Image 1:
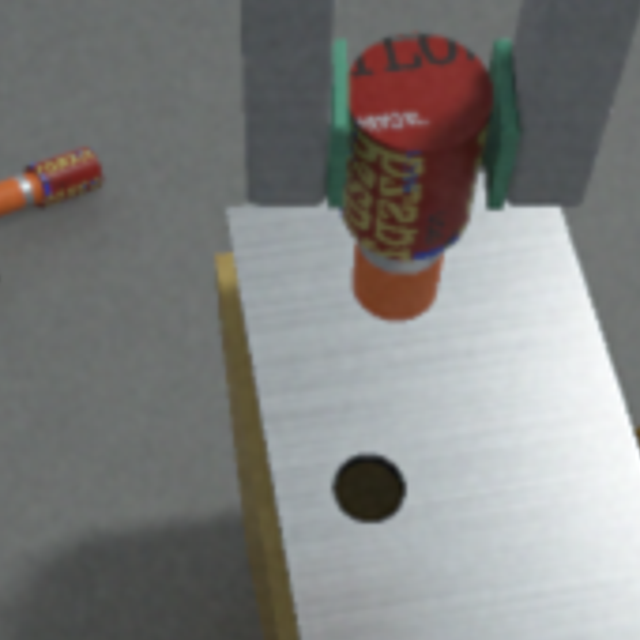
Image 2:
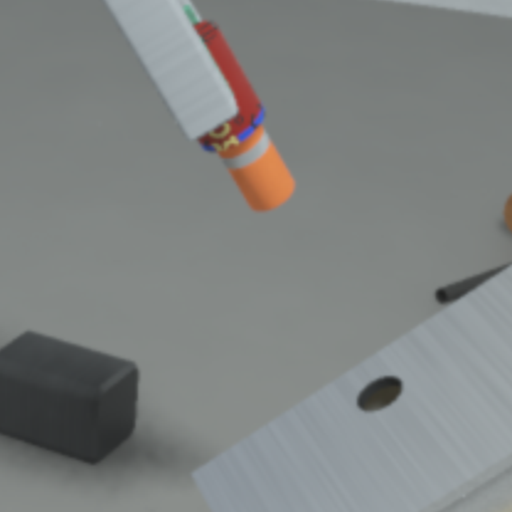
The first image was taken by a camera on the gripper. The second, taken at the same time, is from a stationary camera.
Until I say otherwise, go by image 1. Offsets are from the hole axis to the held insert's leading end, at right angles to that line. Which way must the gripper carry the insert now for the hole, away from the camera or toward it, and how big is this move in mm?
Toward the camera, 1.7 mm.
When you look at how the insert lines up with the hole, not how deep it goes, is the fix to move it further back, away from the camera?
No
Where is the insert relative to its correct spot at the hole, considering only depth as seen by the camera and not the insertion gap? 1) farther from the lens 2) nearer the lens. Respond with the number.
1
